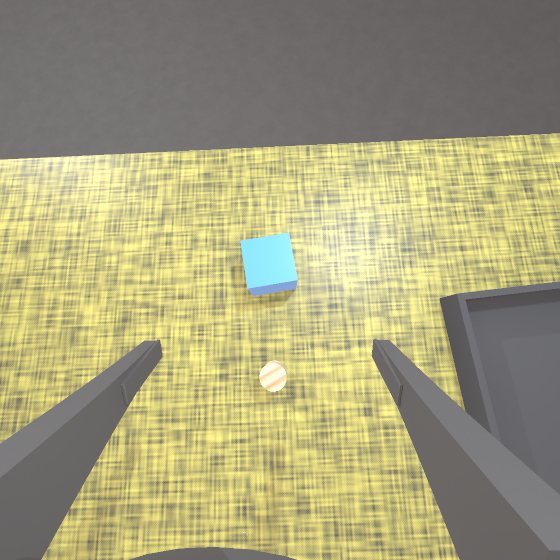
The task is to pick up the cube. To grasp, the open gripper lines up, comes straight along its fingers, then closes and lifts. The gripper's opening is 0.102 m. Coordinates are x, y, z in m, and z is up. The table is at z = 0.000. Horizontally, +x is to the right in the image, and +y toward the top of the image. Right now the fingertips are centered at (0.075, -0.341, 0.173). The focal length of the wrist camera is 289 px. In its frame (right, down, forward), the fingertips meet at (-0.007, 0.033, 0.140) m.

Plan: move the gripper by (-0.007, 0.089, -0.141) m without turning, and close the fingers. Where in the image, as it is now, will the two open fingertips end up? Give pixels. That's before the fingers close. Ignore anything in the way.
(219, 255) and (319, 254)

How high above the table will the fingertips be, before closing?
0.032 m

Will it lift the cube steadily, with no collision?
Yes

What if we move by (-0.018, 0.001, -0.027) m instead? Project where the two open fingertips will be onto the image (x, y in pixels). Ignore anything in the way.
(150, 344) and (326, 344)

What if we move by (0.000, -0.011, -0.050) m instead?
(192, 363) and (350, 363)

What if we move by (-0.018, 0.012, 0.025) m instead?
(95, 320) and (344, 319)

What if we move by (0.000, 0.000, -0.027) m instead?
(181, 346) and (358, 346)

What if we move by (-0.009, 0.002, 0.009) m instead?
(135, 342) and (358, 342)

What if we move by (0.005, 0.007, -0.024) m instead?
(188, 333) and (367, 333)

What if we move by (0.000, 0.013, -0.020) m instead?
(178, 322) and (360, 322)

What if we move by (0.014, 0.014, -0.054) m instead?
(218, 324) and (369, 324)
